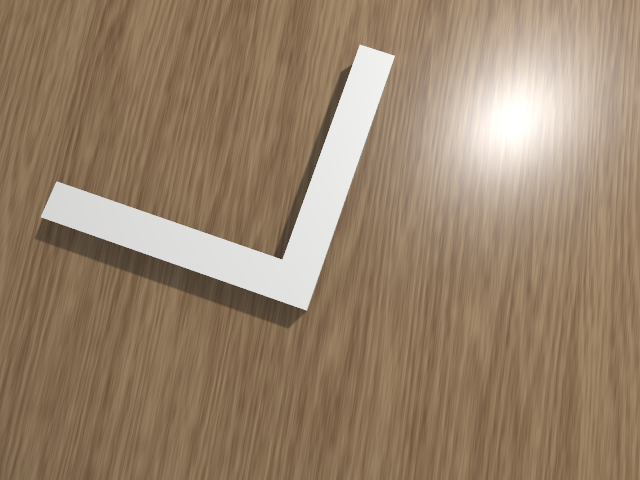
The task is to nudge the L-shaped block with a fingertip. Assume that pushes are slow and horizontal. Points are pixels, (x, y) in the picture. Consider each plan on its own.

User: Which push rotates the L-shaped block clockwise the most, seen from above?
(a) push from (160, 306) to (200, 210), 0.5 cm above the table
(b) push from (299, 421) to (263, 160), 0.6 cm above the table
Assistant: (a)

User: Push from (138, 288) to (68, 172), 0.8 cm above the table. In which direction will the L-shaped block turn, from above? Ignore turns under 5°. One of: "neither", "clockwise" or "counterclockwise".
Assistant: clockwise

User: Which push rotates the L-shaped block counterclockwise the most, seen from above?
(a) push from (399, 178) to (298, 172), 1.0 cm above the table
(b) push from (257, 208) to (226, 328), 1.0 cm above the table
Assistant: (a)
